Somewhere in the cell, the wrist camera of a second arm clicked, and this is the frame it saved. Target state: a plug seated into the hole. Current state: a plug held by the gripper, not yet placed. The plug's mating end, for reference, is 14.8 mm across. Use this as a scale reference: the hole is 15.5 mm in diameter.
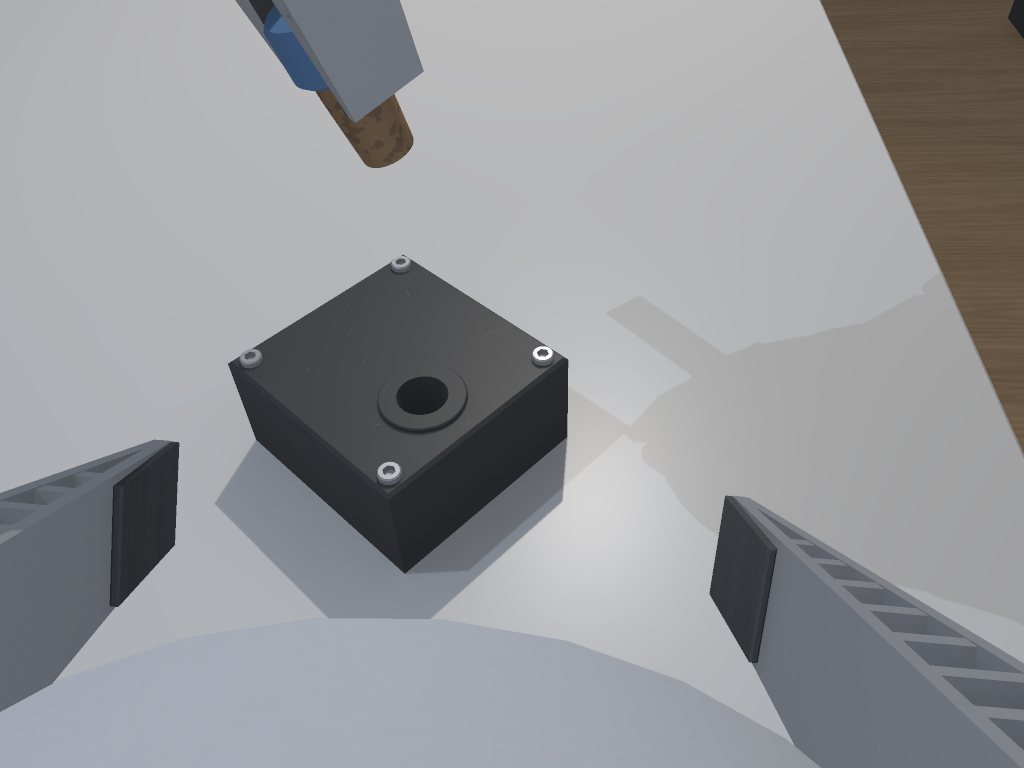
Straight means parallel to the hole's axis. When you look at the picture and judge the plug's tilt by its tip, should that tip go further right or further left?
The tip should go further left.
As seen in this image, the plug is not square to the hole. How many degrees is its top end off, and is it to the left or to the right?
18 degrees, to the left
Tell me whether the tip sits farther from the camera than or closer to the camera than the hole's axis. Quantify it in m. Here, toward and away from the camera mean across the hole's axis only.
0.0024 m closer
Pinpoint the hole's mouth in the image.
[422, 395]
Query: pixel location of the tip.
[388, 149]
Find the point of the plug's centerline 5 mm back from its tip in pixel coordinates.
[378, 131]
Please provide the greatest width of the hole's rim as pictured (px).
53
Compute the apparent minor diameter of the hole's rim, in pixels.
38
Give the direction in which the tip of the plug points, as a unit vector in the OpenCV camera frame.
[0.34, 0.60, 0.73]
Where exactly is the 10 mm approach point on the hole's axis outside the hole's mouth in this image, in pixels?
[418, 371]
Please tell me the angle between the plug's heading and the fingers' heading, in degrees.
0
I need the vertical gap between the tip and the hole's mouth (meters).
0.0839
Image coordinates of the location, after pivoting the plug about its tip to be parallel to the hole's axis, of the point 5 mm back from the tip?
[385, 129]
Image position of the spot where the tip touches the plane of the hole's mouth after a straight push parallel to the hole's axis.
[427, 400]
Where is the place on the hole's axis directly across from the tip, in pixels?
[382, 144]
